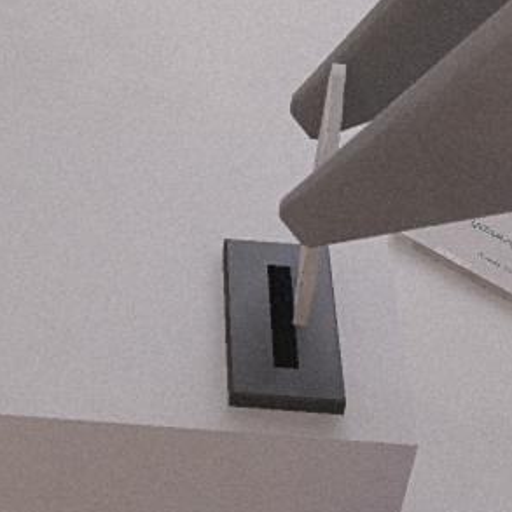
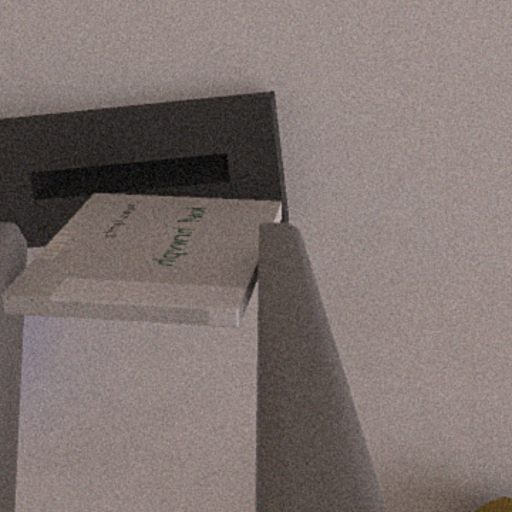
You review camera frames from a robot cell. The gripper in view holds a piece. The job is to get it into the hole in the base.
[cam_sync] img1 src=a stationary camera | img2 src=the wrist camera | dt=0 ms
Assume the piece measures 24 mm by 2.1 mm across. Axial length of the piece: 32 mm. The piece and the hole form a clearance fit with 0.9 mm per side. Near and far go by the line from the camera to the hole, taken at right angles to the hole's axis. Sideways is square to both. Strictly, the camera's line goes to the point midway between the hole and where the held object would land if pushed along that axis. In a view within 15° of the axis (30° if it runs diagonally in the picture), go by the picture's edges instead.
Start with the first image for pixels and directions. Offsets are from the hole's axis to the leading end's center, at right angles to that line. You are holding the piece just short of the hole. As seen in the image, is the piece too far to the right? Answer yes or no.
Yes

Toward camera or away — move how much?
8 mm toward the camera.

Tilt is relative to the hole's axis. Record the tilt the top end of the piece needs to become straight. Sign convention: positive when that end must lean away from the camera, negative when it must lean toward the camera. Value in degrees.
6°

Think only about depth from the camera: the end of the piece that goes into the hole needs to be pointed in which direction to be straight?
Toward the camera

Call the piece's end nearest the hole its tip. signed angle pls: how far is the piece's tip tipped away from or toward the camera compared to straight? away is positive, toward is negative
+6°

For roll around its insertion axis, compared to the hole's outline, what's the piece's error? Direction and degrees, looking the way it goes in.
Clockwise 6°

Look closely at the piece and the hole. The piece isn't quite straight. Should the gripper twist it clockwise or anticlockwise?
anticlockwise
